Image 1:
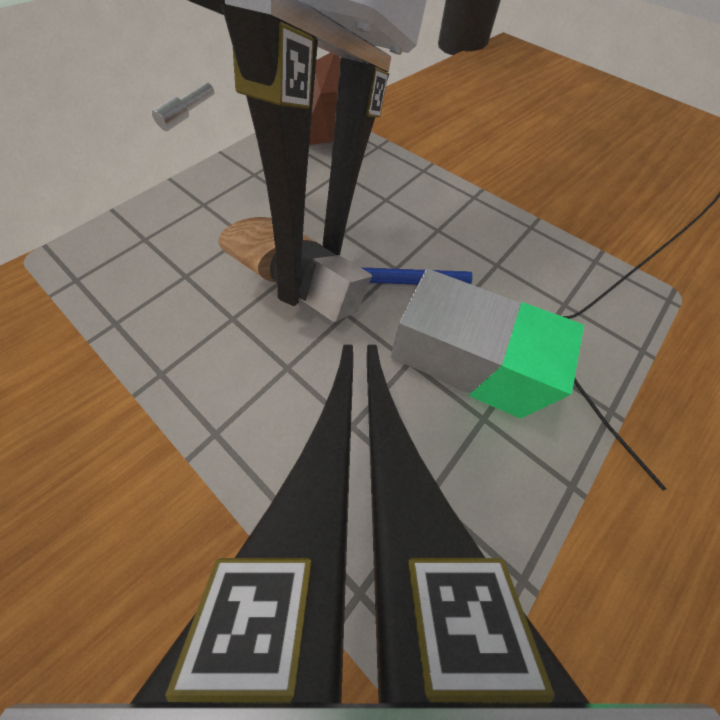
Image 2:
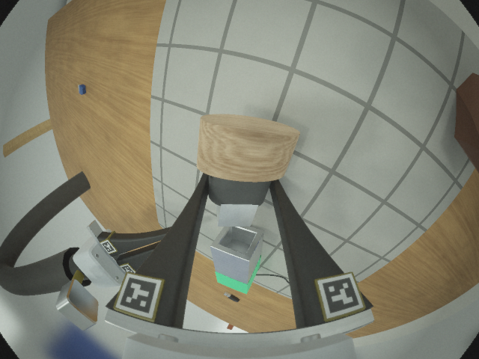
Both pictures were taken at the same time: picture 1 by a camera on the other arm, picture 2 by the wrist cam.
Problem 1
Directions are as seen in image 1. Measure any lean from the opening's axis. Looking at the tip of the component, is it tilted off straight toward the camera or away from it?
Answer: Toward
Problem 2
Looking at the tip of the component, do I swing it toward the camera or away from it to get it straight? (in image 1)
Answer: Away
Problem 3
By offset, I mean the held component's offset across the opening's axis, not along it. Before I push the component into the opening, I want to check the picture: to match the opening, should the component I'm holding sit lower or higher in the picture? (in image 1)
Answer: higher
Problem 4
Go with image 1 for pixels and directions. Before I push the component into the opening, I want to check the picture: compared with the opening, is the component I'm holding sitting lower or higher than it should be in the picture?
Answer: lower
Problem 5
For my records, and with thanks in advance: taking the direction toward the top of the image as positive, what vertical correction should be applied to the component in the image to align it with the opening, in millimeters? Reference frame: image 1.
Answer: +2 mm
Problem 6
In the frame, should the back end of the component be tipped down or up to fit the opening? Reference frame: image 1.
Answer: down
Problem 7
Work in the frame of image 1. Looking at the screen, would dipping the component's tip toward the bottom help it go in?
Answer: No
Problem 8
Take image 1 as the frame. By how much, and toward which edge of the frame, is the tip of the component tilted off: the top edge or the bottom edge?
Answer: 9.3° toward the bottom edge
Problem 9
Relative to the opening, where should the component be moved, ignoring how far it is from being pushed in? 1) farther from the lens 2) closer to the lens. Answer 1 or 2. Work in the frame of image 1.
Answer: 1
